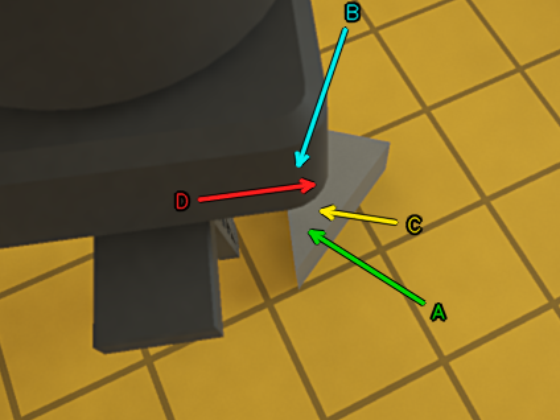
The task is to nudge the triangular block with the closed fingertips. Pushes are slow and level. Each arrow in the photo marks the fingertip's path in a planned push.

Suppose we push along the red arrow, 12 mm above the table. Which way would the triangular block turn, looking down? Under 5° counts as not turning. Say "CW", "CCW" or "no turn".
no turn
